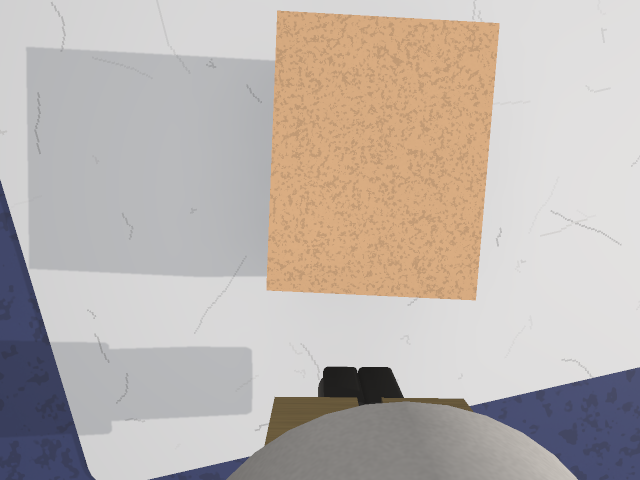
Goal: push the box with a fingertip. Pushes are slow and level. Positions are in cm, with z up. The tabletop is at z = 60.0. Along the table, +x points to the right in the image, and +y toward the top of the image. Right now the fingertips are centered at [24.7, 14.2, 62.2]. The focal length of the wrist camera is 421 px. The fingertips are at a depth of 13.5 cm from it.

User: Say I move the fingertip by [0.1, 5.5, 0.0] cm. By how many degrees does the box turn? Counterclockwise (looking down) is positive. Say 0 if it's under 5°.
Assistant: 0

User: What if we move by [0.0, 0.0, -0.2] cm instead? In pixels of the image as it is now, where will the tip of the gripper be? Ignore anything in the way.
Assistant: [356, 401]
